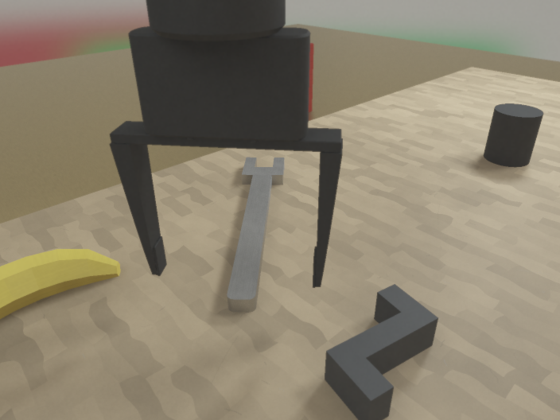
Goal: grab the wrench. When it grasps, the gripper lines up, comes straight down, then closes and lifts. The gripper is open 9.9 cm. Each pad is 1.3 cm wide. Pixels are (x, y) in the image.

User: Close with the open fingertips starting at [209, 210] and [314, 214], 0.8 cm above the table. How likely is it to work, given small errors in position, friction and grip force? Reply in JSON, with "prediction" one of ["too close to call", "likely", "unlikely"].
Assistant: {"prediction": "likely"}
